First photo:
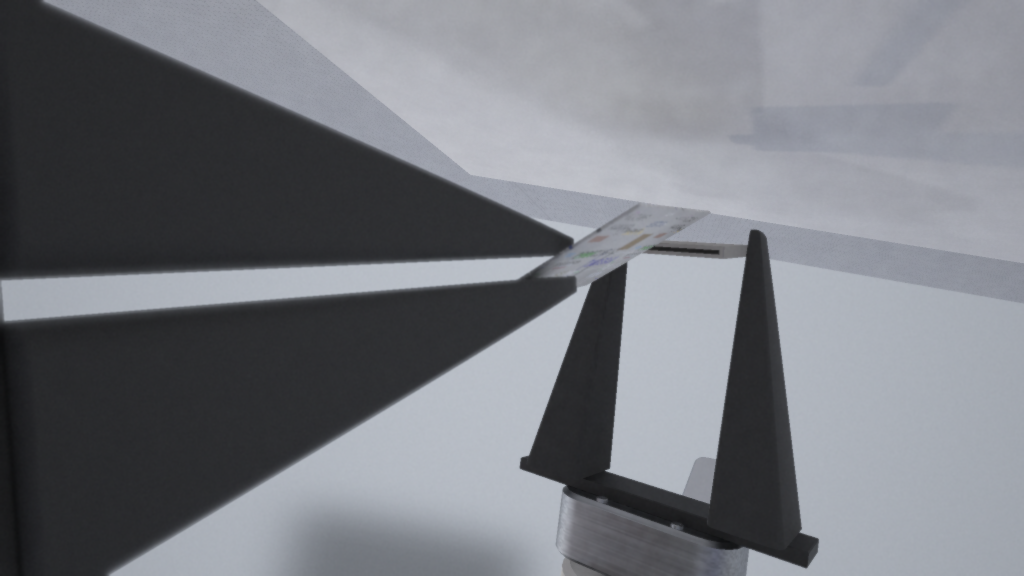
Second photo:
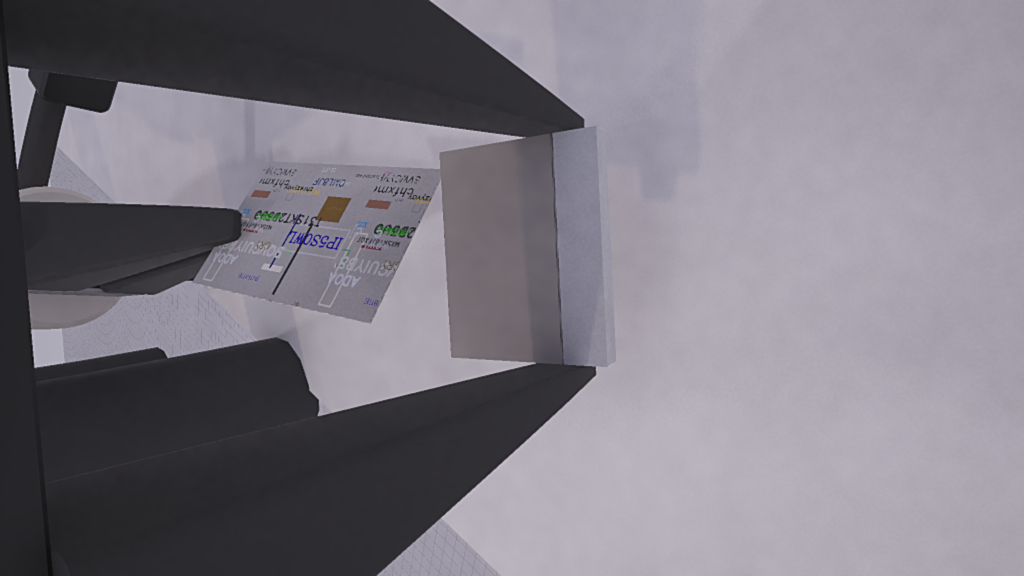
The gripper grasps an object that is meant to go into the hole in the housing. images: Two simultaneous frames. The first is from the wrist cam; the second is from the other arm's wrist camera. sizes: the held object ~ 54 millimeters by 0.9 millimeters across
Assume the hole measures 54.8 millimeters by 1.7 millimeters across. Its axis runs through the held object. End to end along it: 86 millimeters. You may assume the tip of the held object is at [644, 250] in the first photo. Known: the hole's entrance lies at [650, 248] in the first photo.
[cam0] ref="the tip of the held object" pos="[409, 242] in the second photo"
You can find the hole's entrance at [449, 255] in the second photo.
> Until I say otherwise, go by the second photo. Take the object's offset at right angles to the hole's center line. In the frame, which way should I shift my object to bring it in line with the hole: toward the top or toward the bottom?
bottom
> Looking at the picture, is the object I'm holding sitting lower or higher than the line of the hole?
higher
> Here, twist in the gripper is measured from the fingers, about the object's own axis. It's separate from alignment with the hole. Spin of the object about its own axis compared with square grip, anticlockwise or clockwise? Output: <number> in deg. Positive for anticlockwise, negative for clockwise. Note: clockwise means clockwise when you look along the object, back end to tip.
+26
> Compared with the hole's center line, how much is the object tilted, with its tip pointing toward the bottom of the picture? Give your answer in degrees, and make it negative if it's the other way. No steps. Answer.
+9
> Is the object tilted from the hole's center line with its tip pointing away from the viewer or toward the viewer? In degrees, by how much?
0°
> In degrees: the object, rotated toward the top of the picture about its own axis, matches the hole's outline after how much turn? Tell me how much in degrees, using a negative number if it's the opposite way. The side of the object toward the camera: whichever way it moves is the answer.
-33
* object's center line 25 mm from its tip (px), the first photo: [623, 252]
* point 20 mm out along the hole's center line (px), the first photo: [627, 248]
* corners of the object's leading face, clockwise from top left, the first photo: [588, 281], [706, 212], [707, 215], [589, 283]
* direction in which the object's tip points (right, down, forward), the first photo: [0.48, -0.08, 0.88]
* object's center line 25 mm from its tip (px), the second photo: [349, 235]
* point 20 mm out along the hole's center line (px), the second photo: [397, 258]
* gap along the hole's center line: 14.4 mm
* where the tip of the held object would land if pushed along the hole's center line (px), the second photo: [447, 240]
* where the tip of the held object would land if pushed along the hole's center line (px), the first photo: [660, 249]
